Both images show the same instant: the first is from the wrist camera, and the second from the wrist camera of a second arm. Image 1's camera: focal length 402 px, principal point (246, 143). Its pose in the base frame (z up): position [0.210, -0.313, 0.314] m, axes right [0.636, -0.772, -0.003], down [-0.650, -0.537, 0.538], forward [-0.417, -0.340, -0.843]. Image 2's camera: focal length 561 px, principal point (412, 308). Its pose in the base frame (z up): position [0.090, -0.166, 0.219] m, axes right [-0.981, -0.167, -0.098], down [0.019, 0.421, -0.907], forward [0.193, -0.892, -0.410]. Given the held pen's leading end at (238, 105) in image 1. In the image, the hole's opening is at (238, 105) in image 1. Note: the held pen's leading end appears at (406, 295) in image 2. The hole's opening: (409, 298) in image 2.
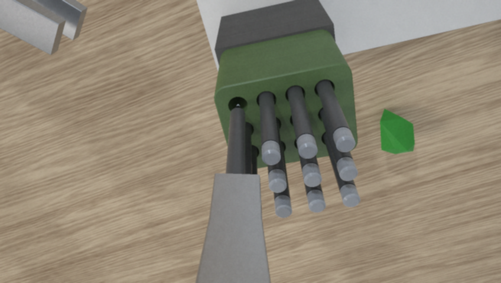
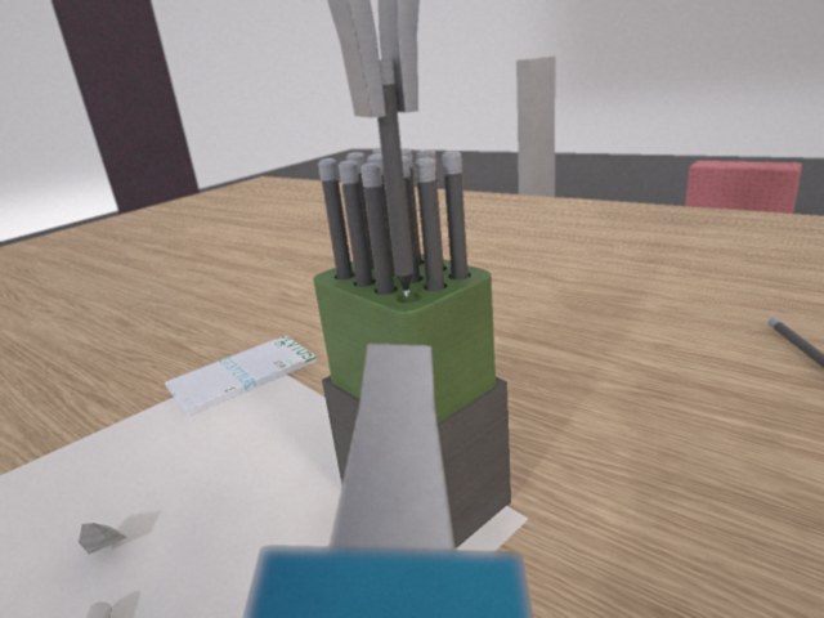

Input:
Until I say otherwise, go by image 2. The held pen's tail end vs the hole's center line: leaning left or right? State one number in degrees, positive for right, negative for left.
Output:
0
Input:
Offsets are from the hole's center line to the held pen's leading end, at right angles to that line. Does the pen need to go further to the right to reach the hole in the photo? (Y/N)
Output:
Y
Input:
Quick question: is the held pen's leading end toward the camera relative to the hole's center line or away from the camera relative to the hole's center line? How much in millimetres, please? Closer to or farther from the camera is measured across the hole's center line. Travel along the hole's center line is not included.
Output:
Toward, 0.4 mm
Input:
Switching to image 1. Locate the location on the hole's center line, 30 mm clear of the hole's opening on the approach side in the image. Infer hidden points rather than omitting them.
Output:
(236, 136)
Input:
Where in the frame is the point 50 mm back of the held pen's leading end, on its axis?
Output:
(235, 162)
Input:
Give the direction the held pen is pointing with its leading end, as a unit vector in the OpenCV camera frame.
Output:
[0.00, -0.54, 0.84]
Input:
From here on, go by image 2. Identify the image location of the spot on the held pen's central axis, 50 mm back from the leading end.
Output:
(393, 170)
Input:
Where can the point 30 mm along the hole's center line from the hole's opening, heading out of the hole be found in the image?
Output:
(401, 226)
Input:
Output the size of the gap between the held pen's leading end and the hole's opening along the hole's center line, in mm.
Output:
1.2 mm
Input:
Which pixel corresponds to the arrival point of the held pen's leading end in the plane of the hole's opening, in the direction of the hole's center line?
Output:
(407, 298)
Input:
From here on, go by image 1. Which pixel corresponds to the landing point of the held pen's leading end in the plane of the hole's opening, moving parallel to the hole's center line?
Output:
(238, 103)
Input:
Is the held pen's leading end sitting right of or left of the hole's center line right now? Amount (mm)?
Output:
Right, 0.1 mm
